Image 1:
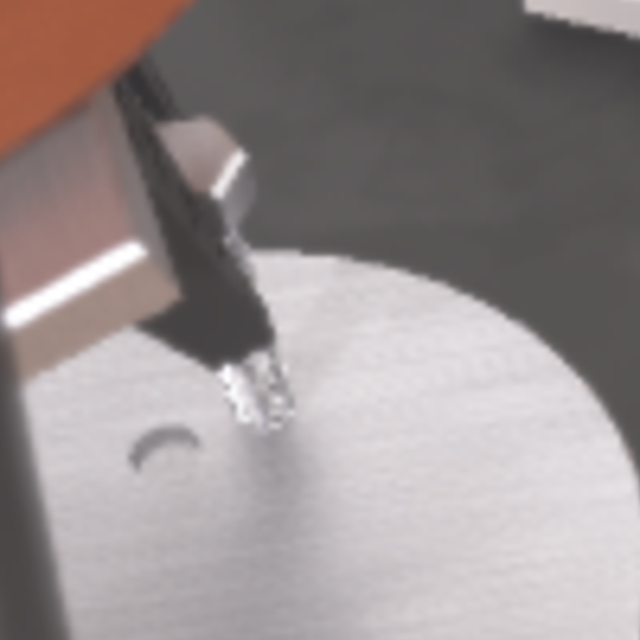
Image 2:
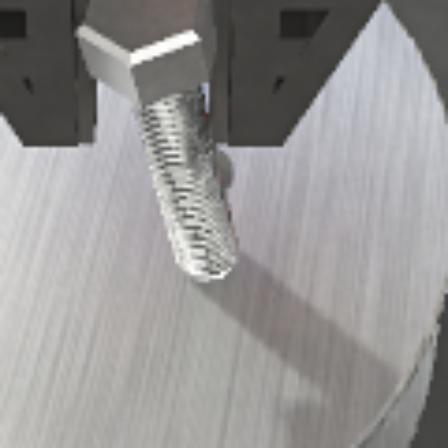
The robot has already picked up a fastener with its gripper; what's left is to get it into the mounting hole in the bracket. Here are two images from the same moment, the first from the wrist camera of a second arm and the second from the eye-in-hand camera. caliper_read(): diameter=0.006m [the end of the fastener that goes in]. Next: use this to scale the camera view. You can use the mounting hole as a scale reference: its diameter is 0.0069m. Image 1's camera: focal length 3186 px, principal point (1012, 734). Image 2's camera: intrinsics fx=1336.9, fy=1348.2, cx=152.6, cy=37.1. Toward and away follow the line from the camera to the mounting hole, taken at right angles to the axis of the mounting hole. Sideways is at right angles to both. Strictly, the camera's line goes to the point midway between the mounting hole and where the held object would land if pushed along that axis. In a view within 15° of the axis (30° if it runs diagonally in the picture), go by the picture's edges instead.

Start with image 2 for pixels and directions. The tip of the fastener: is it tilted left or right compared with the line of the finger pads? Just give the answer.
right
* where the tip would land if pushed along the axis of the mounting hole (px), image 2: (208, 261)
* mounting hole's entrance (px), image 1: (165, 452)
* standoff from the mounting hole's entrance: 1.3 mm
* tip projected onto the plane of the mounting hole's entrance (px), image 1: (266, 416)
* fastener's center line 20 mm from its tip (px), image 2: (176, 131)
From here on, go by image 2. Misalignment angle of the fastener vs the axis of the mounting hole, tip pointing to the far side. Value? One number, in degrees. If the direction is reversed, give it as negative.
0
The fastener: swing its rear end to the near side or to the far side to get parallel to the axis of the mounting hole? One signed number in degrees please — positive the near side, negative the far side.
0
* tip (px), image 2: (207, 254)
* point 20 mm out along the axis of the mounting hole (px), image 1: (110, 311)
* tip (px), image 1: (263, 407)
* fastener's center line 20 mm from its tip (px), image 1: (221, 277)
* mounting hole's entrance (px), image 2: (199, 172)
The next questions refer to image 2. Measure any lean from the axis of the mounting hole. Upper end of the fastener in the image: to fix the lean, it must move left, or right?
right
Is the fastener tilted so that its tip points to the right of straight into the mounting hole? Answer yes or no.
yes
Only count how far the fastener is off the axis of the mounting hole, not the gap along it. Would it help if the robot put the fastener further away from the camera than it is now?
Yes
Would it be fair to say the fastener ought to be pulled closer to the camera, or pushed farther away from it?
pushed
